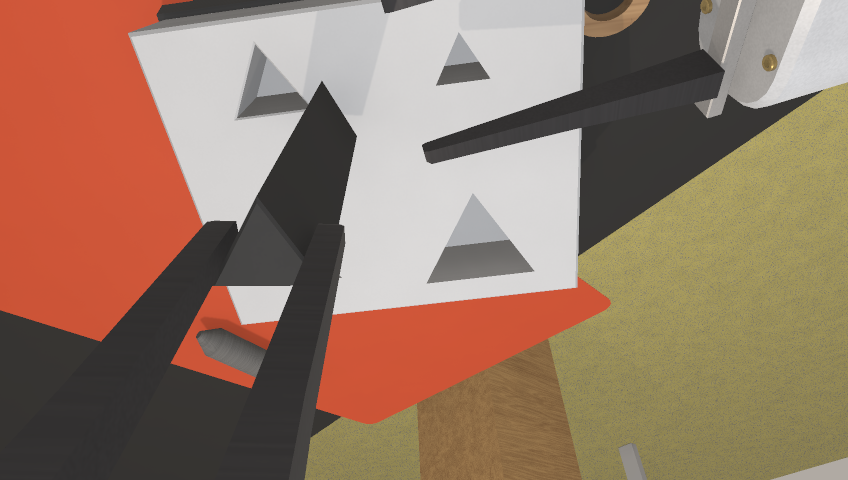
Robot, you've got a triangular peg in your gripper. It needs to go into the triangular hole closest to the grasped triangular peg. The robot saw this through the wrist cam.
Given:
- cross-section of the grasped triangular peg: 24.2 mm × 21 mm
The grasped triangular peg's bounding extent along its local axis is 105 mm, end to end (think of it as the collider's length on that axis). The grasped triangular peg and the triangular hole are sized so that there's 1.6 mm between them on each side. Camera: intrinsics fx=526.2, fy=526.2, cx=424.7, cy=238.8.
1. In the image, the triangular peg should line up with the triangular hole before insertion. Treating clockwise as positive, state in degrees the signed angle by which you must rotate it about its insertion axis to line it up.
-9°
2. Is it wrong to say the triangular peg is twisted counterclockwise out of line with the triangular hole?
Yes
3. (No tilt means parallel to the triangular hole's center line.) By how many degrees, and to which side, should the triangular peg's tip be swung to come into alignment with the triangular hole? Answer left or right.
2 degrees, right
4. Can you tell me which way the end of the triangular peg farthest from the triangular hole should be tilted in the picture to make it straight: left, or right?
Left
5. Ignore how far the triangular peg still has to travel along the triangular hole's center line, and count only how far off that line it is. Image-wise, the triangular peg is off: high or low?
Low
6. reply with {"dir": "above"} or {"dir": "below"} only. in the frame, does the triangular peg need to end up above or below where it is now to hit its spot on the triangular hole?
{"dir": "above"}
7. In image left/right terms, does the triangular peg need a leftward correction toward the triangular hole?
Yes
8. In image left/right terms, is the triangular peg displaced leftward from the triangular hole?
No
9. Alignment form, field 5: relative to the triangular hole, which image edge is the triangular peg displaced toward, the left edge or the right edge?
Right edge
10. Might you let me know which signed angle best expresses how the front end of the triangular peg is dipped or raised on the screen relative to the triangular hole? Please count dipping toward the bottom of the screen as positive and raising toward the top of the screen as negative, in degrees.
+2°
